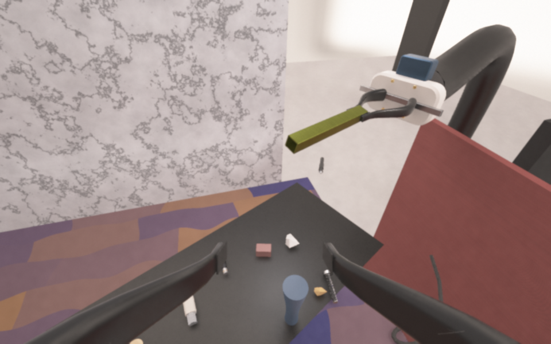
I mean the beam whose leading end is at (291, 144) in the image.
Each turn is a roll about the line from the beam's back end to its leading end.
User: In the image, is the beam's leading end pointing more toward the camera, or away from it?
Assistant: toward

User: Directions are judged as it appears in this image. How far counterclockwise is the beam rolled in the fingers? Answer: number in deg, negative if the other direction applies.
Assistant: -15
